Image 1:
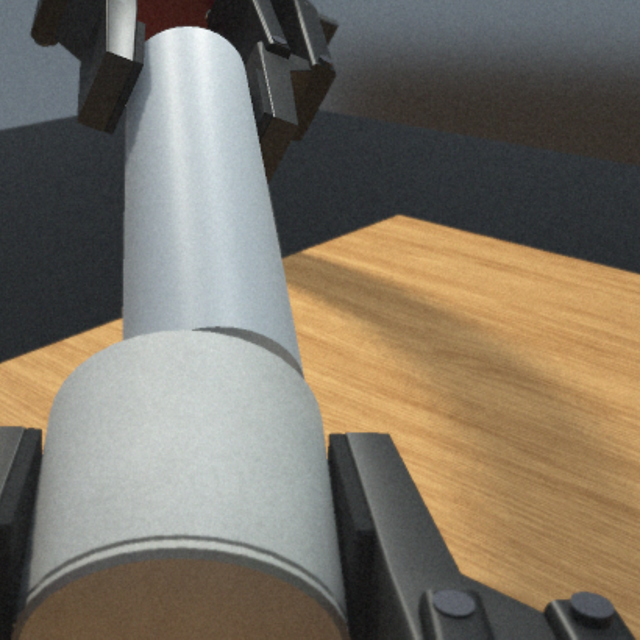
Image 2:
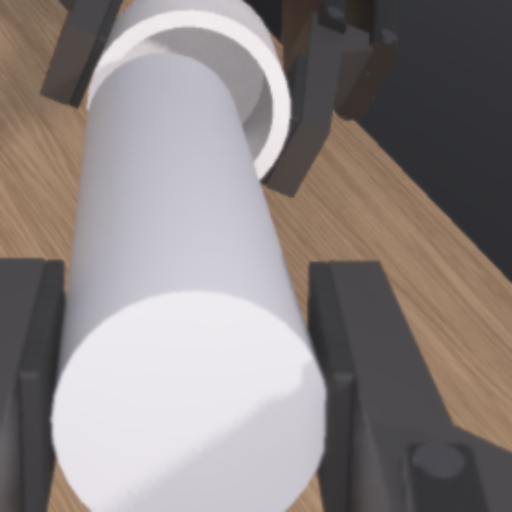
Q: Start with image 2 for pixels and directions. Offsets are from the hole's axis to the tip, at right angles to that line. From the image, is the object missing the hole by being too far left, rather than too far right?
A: Yes
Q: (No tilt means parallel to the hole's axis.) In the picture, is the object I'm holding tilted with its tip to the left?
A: Yes
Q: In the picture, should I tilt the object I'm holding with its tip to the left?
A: No
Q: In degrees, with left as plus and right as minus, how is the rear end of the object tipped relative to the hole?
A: -3°
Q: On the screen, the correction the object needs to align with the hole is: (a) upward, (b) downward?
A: (a) upward
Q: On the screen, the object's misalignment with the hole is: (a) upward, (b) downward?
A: (b) downward
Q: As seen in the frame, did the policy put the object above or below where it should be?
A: Below
